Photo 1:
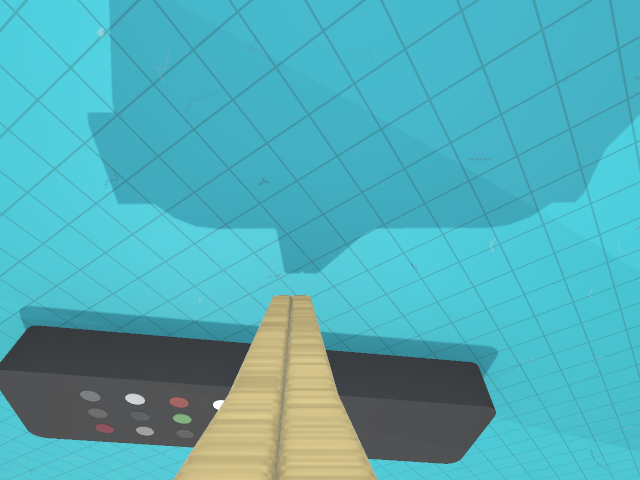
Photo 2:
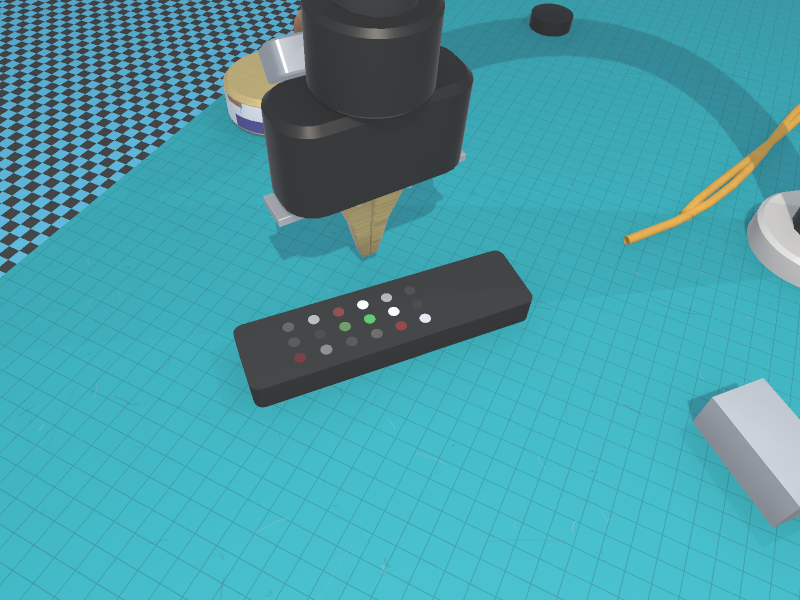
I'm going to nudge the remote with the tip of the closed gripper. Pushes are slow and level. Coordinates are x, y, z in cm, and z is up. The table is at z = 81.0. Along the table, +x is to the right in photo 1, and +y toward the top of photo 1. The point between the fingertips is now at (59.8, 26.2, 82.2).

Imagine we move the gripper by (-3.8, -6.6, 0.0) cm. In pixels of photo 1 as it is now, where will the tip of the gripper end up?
(209, 411)

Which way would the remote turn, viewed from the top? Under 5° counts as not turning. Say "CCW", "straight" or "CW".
CCW
